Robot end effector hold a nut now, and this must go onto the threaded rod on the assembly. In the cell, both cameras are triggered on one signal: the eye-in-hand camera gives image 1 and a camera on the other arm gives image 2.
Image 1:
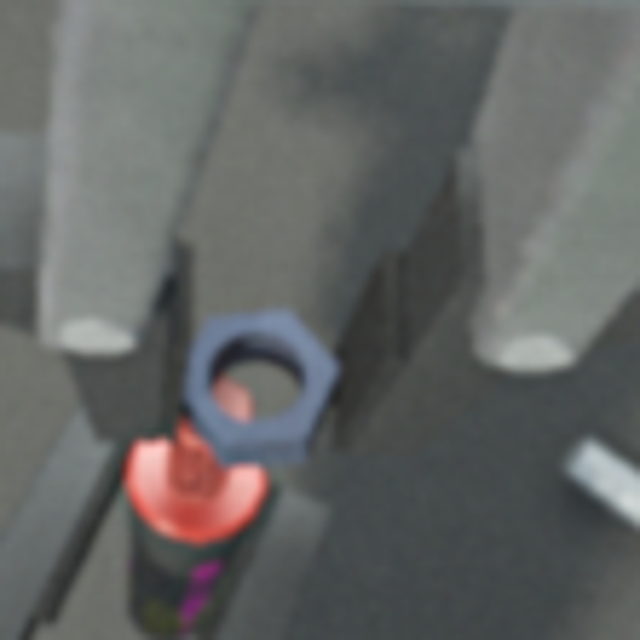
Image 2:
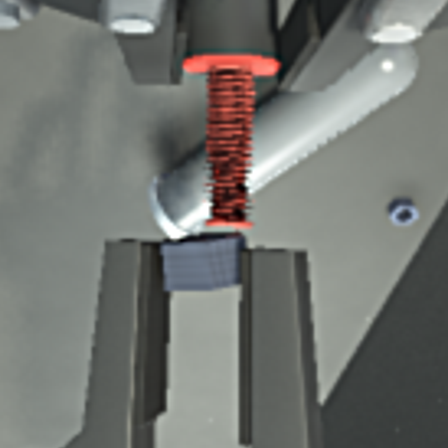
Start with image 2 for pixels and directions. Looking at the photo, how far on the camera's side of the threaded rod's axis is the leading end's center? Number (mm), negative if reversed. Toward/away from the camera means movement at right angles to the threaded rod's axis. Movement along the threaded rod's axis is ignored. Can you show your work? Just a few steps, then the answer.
Image 2: leading end at [202, 236], threaded rod at [228, 225]
Image 1: leading end at [256, 405], threaded rod at [211, 409]
Let g be the gap along the axis, d the offset away from image 2's camera, and s the offset to the right in image 2
s ≈ -3.9 mm
In image 2 it looks 1.8 mm out along the axis: 1.0 g - 0.02 d = 1.8
In image 1 it looks 1.4 mm out along the axis: 0.3 g + 0.95 d + 0.13 s = 1.4
Solving: g = 1.8 mm, d = 1.4 mm
Final answer: -1.4

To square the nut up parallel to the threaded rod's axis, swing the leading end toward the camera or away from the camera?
away

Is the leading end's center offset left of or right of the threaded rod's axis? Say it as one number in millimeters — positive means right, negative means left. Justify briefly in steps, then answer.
Leading end at [202, 236], threaded rod at [228, 225]
Gap along the axis ≈ 1.9 mm
Pushed straight on, it lands at [202, 224]
Its miss has a component of 25.6 px left
Scale that way ≈ 6.48 px/mm
Offset = 25.6 / 6.48 = 4.0 mm
Final answer: -4.0

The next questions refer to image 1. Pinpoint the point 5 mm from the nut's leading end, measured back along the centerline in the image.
[256, 383]

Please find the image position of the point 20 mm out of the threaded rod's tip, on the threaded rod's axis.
[227, 338]

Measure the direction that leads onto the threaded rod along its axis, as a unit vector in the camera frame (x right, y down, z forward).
[0.01, 0.34, 0.94]

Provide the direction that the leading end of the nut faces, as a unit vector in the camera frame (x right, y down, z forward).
[0.11, 0.43, 0.90]

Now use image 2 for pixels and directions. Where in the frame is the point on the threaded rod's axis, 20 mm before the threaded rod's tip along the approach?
[226, 367]

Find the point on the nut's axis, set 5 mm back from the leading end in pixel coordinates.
[205, 270]

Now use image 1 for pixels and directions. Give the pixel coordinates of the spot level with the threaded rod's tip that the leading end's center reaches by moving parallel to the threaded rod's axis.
[254, 410]

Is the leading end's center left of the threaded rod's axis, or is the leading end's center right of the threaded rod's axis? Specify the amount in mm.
right, 4.0 mm

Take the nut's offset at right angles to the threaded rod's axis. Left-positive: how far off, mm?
-4.0 mm

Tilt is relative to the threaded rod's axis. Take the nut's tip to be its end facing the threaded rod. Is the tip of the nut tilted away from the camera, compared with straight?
No
